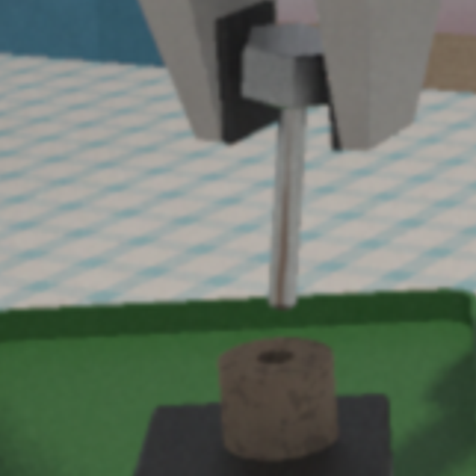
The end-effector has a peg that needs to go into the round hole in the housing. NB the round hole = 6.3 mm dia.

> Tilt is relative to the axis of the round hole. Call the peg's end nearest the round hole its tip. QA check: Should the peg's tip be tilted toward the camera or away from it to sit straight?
The tip should be tilted 7° toward the camera.
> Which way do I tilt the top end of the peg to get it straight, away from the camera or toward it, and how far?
Away from the camera, 7 degrees
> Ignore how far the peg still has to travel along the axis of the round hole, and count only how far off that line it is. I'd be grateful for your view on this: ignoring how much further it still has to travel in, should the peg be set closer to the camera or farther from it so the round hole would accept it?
closer
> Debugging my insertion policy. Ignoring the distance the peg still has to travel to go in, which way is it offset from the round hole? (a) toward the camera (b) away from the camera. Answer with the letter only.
b
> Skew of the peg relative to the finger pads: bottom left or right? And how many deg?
9 degrees left
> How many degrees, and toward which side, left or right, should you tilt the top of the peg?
7 degrees, left
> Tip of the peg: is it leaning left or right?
Left.
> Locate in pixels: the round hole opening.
(275, 357)
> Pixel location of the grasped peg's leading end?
(281, 308)
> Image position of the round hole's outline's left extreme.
(256, 358)
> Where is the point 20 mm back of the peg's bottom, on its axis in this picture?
(288, 196)
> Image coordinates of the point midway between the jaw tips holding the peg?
(306, 136)
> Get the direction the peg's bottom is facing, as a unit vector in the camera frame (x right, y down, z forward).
[-0.10, 0.93, 0.36]
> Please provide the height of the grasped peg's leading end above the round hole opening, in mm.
7.3
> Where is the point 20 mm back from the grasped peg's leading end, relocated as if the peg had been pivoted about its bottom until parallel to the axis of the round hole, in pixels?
(273, 191)
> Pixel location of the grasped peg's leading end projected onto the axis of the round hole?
(272, 315)
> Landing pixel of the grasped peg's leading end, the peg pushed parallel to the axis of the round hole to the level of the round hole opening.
(284, 350)
